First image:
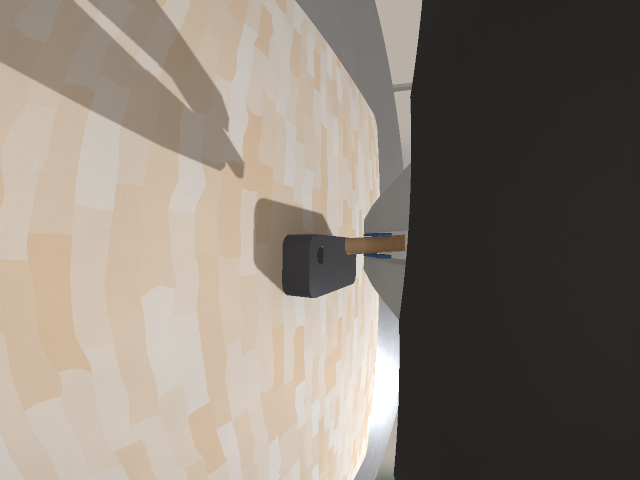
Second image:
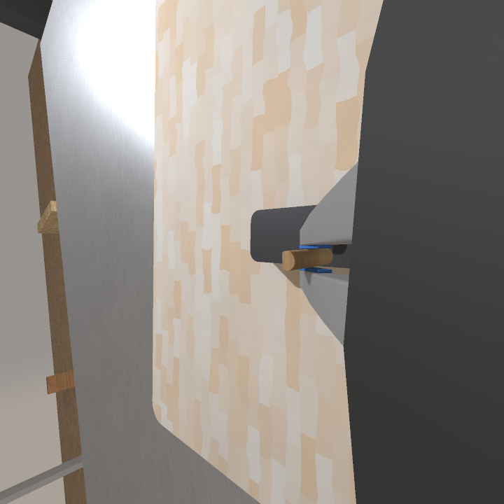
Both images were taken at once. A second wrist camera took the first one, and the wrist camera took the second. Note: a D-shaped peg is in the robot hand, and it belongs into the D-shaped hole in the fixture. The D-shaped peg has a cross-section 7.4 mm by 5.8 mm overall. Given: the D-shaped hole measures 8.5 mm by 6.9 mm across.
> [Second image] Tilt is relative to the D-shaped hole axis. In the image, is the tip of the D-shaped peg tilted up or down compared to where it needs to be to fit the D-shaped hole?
up
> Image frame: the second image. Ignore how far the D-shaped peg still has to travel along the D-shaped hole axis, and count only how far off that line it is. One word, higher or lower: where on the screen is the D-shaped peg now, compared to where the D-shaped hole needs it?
lower
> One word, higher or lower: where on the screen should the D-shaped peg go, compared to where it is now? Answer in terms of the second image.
higher
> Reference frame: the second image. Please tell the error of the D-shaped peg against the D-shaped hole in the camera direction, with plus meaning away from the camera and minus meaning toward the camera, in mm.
-1.0 mm
